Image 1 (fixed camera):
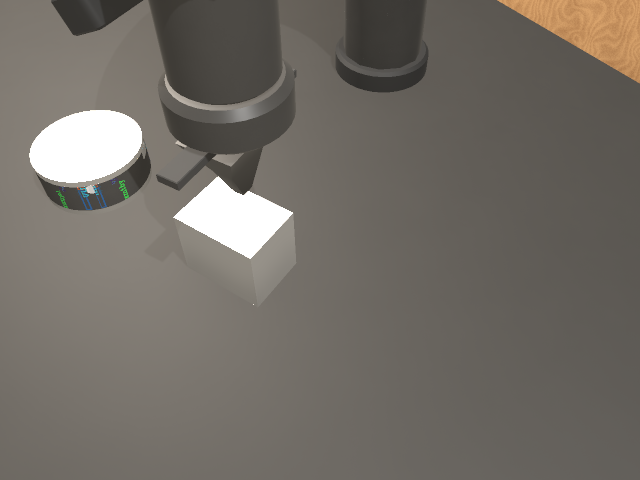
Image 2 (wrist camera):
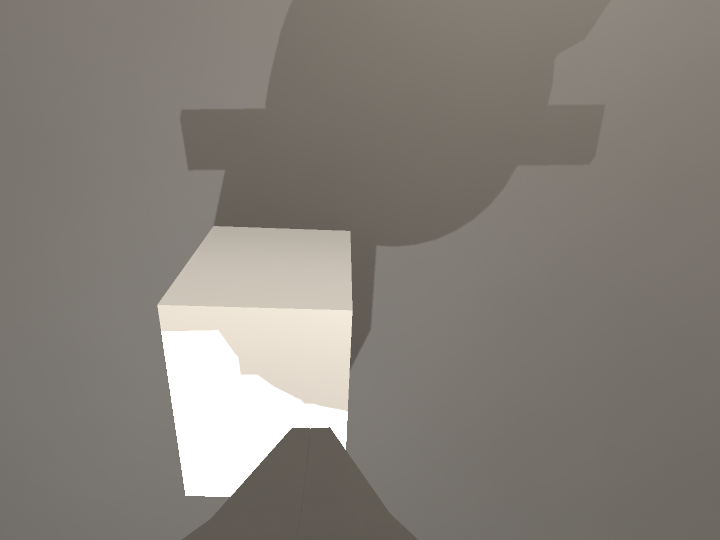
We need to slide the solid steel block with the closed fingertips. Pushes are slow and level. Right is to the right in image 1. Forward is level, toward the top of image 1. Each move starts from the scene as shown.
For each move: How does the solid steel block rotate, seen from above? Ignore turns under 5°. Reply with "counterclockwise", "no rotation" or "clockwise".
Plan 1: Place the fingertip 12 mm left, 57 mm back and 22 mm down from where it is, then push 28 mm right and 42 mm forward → counterclockwise
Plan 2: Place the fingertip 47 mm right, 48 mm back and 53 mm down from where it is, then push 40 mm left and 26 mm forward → no rotation
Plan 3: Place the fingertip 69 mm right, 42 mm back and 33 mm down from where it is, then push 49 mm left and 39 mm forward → counterclockwise
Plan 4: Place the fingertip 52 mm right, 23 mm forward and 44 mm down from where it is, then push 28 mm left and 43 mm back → clockwise
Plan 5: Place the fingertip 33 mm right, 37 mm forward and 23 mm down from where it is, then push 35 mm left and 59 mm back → clockwise
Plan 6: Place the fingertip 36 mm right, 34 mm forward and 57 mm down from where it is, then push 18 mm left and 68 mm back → clockwise
